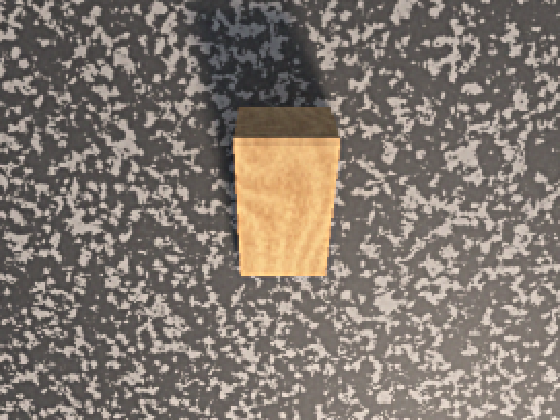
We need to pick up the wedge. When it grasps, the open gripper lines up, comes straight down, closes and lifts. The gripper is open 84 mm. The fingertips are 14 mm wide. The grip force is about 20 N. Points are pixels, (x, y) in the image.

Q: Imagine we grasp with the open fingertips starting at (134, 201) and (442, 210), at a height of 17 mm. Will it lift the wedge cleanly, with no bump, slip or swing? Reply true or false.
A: true
